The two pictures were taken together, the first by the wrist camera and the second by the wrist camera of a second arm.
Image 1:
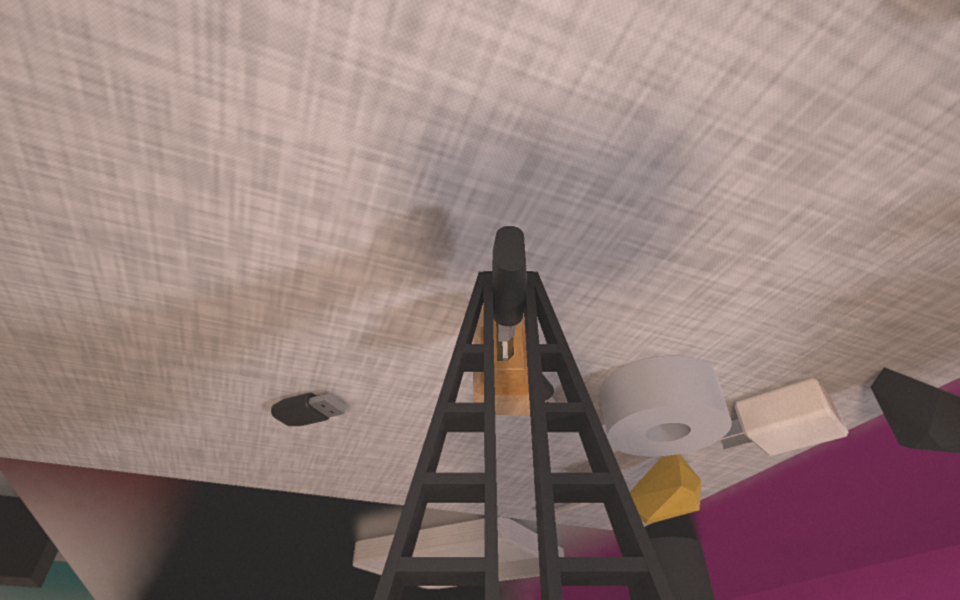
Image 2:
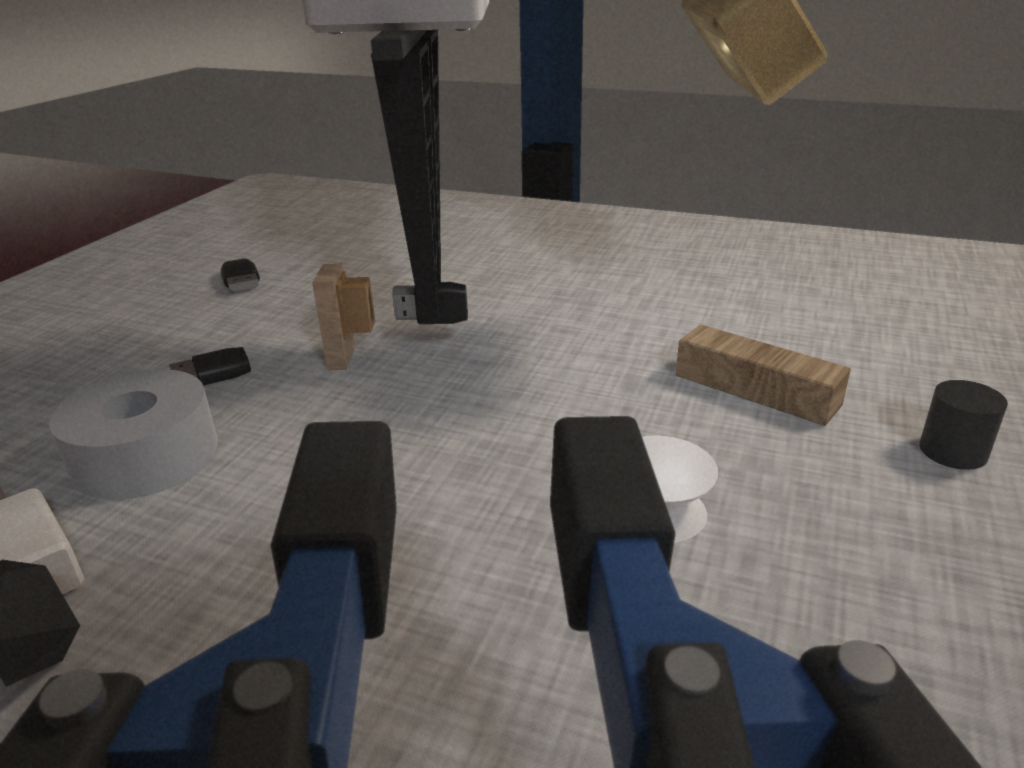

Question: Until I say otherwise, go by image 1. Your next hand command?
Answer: It's lined up and straight, so slide it straight in.
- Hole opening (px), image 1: (505, 340)
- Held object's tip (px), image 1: (505, 321)
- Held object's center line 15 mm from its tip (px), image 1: (508, 286)
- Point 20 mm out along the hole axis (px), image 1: (507, 297)
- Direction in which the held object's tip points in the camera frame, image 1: [0.00, 0.63, 0.78]
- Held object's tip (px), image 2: (394, 304)
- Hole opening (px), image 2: (370, 304)
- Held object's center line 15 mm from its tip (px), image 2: (431, 303)
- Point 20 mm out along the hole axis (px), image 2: (420, 303)
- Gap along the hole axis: 9.5 mm
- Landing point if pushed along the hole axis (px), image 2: (370, 304)
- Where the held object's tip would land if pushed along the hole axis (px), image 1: (504, 340)
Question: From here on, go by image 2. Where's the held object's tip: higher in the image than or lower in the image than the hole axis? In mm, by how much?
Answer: Higher, 0.1 mm
